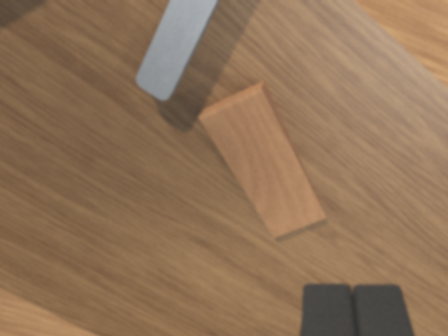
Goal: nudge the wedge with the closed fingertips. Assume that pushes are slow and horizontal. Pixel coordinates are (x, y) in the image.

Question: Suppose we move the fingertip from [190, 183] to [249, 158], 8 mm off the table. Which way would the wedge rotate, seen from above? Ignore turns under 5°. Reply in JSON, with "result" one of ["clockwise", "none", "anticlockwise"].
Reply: {"result": "none"}
